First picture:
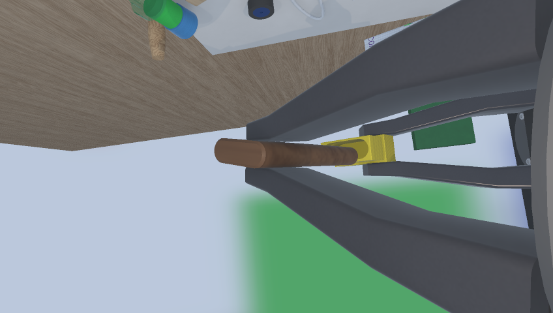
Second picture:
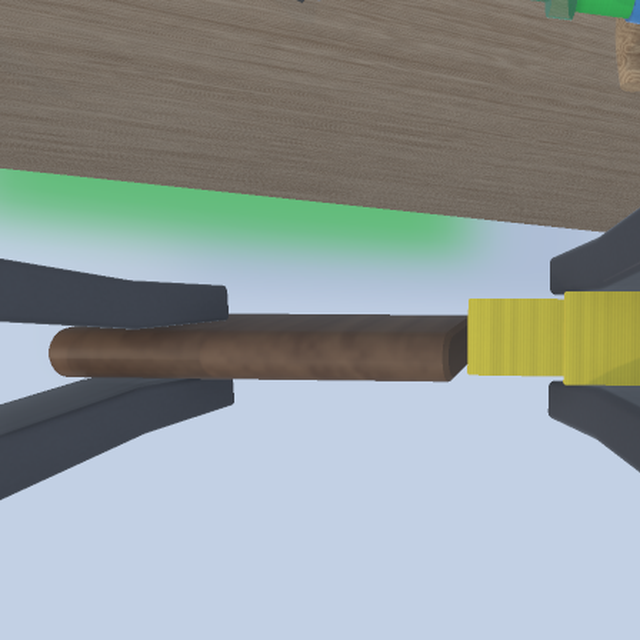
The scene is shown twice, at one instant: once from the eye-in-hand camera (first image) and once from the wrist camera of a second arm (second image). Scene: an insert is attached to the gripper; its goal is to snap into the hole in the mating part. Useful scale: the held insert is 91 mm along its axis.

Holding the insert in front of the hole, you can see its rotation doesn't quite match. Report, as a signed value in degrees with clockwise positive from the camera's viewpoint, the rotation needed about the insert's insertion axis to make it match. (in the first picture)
-11.8 degrees

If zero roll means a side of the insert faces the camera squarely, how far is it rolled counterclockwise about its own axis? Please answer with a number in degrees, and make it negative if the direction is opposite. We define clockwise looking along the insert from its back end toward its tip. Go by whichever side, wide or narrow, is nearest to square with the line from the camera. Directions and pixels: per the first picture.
-4.3

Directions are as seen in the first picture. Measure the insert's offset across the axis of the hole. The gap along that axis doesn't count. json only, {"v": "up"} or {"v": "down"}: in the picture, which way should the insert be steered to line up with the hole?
{"v": "up"}

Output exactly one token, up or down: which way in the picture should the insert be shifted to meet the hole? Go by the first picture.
up

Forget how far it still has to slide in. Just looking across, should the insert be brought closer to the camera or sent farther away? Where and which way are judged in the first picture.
closer

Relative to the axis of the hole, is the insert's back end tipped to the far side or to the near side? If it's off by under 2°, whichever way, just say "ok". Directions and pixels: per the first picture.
ok

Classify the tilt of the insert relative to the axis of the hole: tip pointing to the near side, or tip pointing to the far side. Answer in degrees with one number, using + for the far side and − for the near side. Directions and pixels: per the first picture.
+1.5

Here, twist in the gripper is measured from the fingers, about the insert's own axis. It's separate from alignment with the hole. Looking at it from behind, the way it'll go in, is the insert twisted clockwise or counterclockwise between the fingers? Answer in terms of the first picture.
clockwise

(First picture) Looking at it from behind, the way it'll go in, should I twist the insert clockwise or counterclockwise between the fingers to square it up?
counterclockwise
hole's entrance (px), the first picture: (344, 150)
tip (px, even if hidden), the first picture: (335, 154)
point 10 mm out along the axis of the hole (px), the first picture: (337, 150)
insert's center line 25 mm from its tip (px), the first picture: (315, 154)
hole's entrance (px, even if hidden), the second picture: (488, 336)
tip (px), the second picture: (465, 346)
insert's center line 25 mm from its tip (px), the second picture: (362, 345)
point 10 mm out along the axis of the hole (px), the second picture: (446, 336)
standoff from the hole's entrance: 6 mm
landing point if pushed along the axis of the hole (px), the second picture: (491, 346)
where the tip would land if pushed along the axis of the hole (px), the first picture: (340, 154)

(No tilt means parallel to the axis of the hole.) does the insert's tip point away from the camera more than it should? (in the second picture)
yes

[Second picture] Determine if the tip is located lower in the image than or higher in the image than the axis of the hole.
lower
